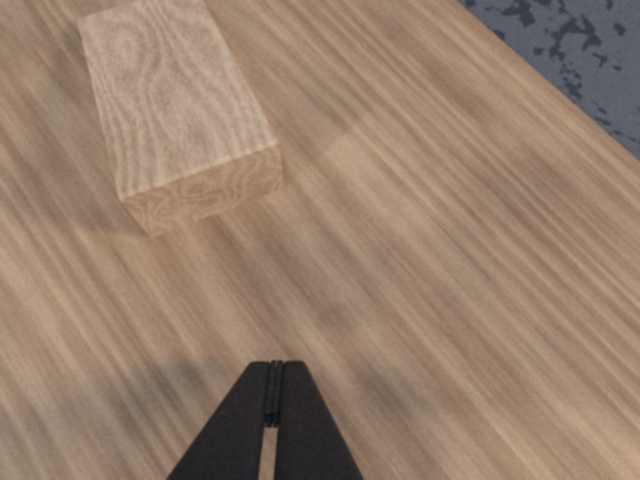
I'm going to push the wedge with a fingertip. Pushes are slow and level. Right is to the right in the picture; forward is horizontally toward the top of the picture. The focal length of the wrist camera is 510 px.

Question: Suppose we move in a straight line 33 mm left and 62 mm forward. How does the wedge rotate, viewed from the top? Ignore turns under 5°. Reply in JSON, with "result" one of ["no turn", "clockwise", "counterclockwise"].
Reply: {"result": "no turn"}

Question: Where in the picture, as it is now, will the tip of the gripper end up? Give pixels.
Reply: (184, 178)
